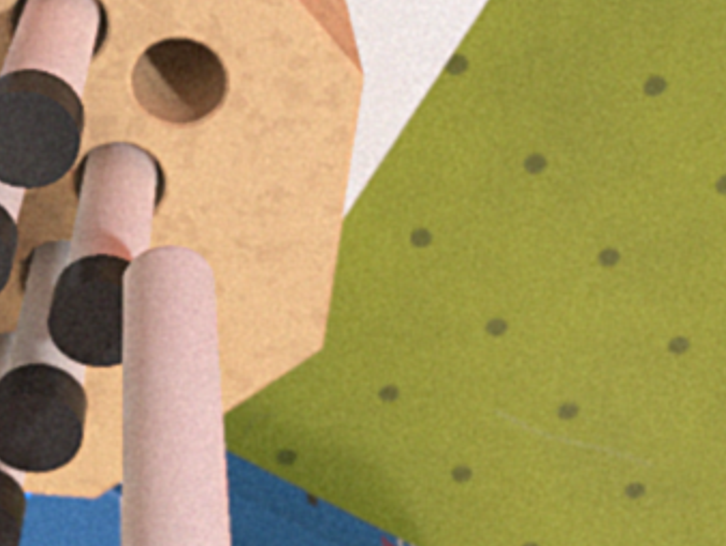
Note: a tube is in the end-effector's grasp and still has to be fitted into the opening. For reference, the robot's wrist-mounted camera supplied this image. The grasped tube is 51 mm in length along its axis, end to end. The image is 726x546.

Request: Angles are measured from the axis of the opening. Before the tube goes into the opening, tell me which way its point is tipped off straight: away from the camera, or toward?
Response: Toward
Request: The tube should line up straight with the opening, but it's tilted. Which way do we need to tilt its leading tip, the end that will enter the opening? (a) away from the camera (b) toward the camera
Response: a
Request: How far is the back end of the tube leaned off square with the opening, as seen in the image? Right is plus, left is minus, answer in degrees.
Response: 4°
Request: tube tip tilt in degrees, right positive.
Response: -4
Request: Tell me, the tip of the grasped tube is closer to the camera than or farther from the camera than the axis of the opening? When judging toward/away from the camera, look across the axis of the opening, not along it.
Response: farther
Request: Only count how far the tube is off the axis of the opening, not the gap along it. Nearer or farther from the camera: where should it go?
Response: nearer
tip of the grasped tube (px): [168, 271]
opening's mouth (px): [178, 82]
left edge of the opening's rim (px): [130, 79]
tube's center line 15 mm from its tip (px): [172, 408]
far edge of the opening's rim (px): [175, 125]
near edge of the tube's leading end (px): [171, 245]
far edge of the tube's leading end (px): [165, 297]
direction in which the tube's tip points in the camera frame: [-0.05, -0.65, 0.76]
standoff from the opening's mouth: 32.1 mm
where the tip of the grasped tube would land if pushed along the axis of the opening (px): [178, 120]
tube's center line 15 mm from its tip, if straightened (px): [162, 369]
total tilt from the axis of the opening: 18°
